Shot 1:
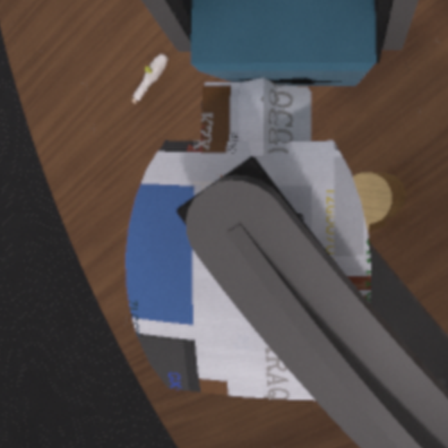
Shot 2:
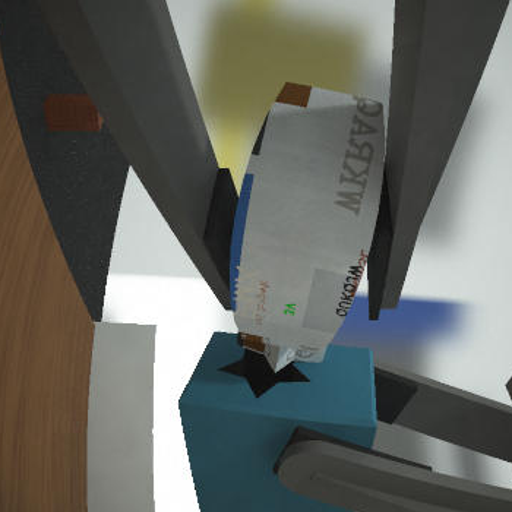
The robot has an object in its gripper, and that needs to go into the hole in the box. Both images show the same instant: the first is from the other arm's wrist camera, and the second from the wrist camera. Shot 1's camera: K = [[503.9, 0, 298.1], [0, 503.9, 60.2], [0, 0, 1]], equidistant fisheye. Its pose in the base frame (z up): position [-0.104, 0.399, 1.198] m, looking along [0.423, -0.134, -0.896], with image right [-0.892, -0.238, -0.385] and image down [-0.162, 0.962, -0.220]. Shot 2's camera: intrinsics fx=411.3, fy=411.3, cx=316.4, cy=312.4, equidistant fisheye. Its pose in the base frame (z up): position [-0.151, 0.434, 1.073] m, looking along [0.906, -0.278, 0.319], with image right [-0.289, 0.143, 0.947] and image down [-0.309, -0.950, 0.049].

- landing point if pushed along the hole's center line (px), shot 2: (280, 351)
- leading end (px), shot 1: (255, 88)
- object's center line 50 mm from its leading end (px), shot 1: (253, 312)
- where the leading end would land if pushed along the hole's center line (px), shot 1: (255, 80)
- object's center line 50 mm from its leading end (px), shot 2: (319, 165)
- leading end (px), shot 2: (280, 346)

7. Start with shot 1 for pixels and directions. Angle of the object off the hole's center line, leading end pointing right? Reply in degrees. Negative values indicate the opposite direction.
0
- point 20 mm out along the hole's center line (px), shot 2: (267, 299)

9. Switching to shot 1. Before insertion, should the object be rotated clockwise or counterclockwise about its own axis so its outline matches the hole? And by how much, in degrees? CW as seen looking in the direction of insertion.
clockwise, 1°
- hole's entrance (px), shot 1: (290, 81)
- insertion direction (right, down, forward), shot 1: [0.00, -0.99, 0.11]

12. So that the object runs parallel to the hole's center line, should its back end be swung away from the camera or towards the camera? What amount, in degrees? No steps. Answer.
away, 7°

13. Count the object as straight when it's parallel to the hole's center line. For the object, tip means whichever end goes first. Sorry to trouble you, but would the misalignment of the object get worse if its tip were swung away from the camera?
Yes

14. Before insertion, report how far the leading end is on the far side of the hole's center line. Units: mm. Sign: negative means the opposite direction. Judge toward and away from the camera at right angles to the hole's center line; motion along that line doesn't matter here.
-1.9

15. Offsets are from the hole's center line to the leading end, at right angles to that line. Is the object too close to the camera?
Yes.
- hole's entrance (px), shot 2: (266, 366)
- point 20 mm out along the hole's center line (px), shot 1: (290, 169)
